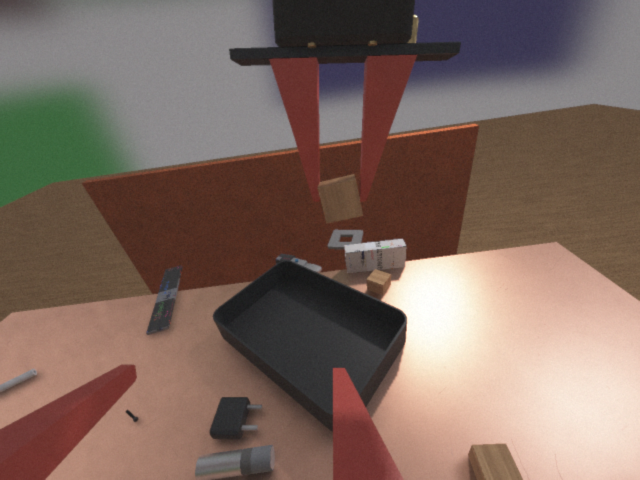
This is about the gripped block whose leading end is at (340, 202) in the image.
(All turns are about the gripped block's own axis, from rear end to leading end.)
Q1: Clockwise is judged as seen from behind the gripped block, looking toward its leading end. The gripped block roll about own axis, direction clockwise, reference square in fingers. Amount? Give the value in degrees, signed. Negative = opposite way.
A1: 13

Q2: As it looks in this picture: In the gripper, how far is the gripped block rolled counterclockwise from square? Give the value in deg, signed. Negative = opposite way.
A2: 13
